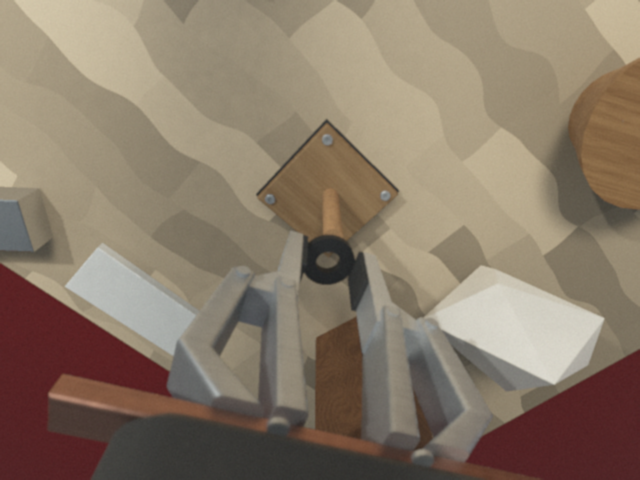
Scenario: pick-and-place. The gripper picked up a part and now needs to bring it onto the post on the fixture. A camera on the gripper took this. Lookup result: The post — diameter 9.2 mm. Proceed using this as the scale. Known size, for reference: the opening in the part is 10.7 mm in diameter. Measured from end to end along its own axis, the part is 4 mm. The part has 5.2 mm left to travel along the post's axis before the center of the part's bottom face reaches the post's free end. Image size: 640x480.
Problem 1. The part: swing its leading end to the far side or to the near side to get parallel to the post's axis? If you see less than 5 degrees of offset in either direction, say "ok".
ok
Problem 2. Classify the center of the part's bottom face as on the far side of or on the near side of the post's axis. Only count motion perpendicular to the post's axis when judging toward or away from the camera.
far side
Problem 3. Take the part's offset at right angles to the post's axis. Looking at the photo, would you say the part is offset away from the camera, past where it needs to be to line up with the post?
Yes
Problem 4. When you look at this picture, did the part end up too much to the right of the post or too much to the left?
left
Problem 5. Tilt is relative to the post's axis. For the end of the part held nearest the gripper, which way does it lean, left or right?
right
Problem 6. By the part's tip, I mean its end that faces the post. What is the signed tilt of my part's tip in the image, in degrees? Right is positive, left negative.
-5.1°
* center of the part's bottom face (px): x=327, y=257
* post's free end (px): x=333, y=238
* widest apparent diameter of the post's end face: 20 px
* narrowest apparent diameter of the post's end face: 18 px
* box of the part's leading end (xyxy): [301, 234, 353, 279]
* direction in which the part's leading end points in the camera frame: [-0.09, -0.45, 0.89]
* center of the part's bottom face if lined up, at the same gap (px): x=333, y=243
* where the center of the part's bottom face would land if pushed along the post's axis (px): x=327, y=252
